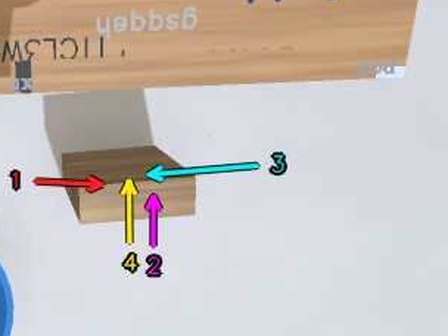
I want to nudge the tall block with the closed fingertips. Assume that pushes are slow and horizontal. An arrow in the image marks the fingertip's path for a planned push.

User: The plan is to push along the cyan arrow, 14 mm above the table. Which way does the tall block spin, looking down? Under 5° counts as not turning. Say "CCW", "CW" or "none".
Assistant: none
